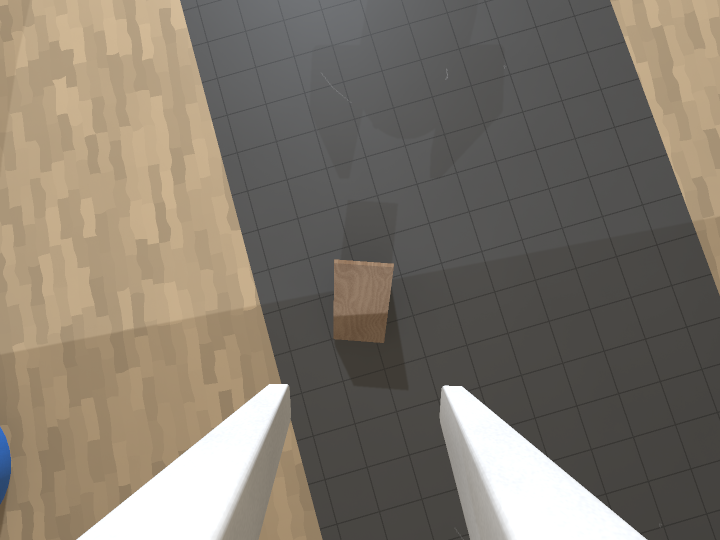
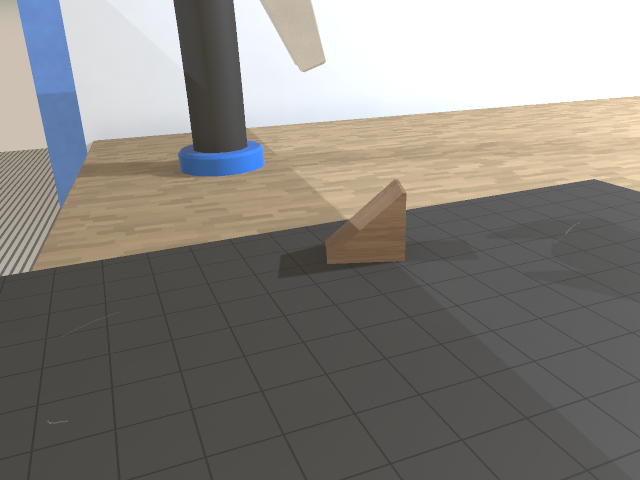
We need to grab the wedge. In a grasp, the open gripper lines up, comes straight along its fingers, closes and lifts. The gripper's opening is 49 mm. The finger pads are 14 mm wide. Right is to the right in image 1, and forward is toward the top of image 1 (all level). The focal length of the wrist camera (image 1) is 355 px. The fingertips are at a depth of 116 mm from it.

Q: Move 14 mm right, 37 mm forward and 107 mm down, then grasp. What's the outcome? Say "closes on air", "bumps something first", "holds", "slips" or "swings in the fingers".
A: bumps something first

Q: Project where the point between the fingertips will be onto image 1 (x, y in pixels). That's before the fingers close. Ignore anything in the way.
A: (388, 291)

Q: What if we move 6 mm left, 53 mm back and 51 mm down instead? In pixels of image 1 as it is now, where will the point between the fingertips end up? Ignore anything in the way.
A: (352, 486)

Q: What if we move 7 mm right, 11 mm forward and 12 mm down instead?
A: (383, 362)

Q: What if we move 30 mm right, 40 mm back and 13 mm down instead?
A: (449, 506)

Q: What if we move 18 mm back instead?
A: (365, 459)
